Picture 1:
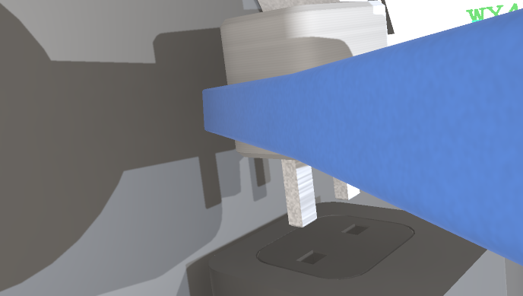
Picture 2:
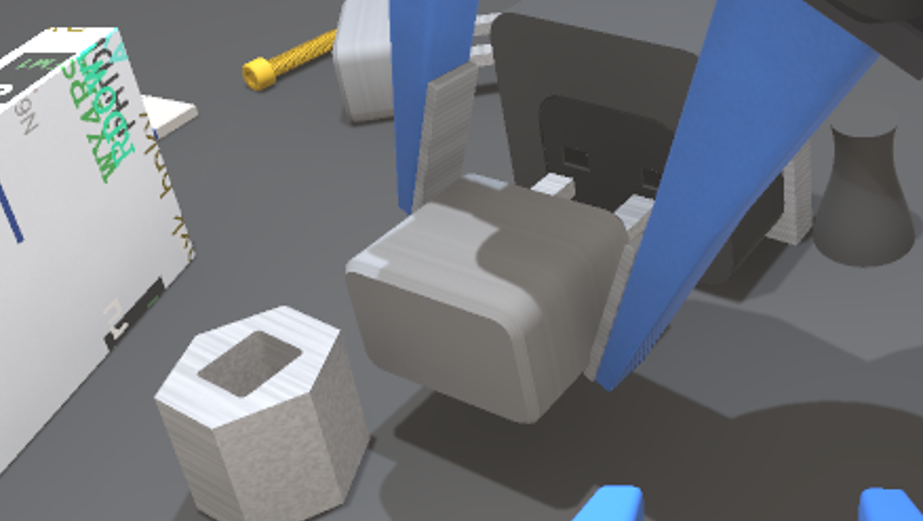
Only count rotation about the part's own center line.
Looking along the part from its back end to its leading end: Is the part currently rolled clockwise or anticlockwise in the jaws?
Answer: Anticlockwise

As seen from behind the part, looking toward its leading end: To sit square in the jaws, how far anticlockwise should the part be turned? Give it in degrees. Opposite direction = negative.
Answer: -24

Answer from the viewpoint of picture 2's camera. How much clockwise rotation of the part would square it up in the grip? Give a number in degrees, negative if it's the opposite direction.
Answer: 24
